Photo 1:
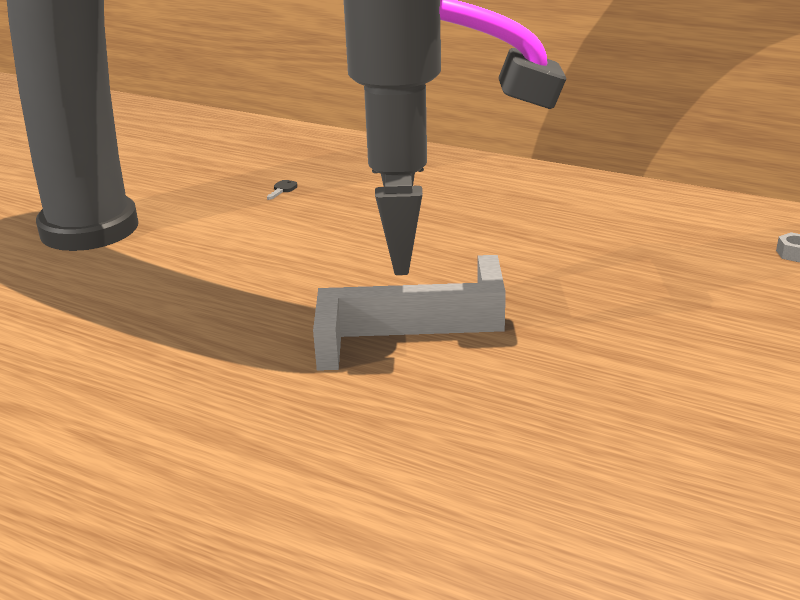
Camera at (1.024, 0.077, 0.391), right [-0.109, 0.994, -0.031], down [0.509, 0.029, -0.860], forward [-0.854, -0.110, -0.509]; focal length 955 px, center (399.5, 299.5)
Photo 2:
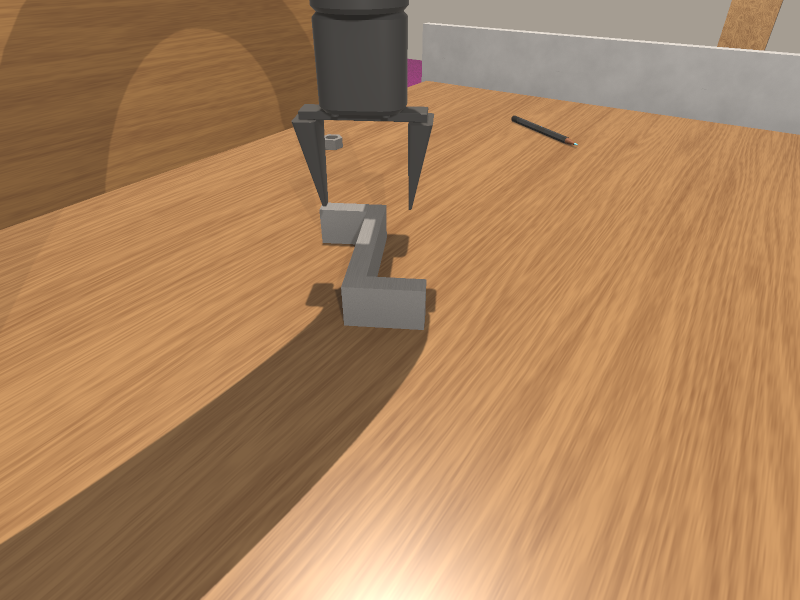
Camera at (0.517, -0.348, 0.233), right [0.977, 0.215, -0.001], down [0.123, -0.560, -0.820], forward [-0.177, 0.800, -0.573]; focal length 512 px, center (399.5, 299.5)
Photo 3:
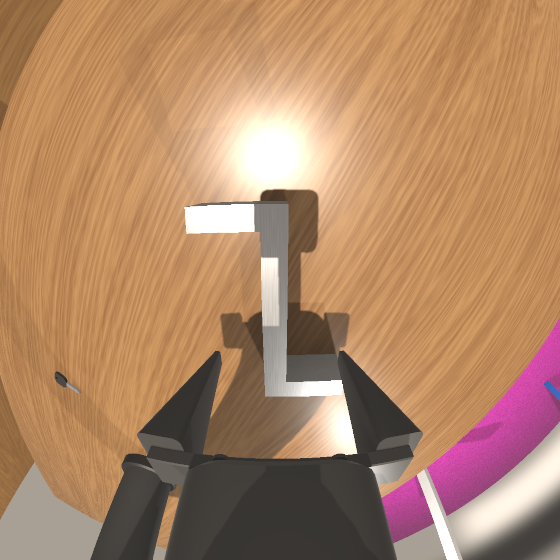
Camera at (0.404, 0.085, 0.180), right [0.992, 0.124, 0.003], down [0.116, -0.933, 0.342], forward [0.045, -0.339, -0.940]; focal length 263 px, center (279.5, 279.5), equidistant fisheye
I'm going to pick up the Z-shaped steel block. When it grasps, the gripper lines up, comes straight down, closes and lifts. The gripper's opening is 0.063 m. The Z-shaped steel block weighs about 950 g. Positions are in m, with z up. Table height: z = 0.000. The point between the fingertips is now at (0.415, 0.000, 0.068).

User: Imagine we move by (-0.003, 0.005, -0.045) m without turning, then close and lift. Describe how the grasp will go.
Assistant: It's held firmly, and lifts cleanly.

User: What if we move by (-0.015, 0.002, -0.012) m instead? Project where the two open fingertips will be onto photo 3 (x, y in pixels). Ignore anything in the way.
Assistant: (200, 338) and (309, 340)

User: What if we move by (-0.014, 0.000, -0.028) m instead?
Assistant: (208, 328) and (308, 328)

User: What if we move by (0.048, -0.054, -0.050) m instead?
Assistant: (290, 379) and (365, 375)

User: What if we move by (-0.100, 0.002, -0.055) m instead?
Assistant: (115, 292) and (186, 293)
